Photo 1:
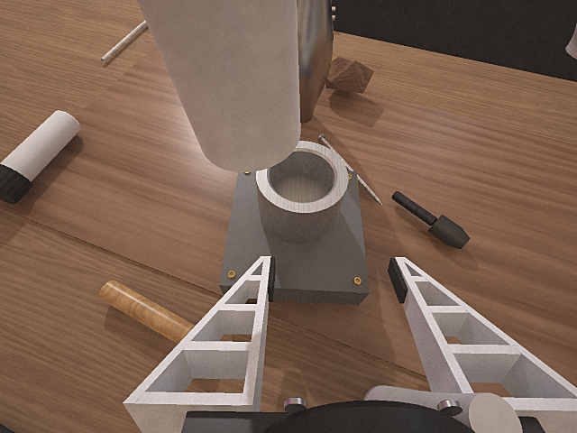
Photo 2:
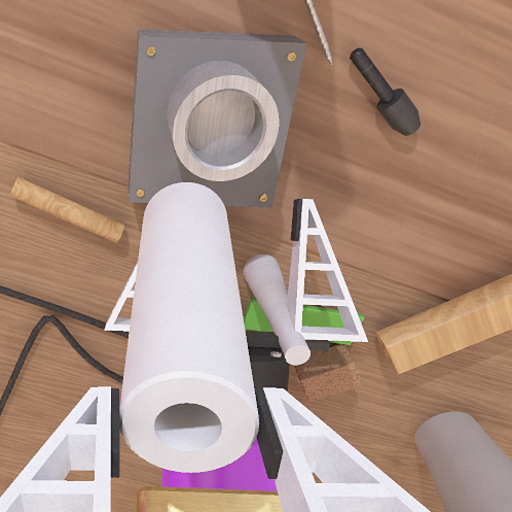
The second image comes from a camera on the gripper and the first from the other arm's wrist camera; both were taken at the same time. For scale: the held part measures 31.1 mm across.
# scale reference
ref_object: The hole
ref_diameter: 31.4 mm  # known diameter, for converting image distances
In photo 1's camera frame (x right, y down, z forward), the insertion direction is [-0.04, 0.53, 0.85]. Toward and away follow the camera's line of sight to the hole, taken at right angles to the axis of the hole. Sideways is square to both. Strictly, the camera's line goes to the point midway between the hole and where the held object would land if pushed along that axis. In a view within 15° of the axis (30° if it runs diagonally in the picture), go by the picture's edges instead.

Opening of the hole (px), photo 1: [302, 173]
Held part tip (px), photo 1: [250, 133]
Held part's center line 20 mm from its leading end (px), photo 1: [236, 72]
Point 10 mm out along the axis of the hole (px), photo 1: [303, 159]
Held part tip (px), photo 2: [184, 221]
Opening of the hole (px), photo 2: [225, 130]
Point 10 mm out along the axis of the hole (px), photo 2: [229, 138]
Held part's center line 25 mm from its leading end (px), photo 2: [185, 253]
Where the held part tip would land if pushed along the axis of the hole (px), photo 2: [174, 179]
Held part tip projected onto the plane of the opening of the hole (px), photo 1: [257, 210]

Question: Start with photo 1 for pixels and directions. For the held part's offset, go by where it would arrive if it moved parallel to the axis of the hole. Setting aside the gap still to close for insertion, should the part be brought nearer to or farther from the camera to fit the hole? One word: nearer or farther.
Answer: farther

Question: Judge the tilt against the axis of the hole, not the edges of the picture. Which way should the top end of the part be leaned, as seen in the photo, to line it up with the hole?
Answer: Right

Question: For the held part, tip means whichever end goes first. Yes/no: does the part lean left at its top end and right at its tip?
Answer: yes

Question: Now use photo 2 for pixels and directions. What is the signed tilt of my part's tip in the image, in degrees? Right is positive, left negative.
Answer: 5°

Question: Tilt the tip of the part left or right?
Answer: Left

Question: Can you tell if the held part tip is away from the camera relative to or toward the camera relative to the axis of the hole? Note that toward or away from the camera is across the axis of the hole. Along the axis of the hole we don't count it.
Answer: Away

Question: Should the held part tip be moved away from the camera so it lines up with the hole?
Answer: No
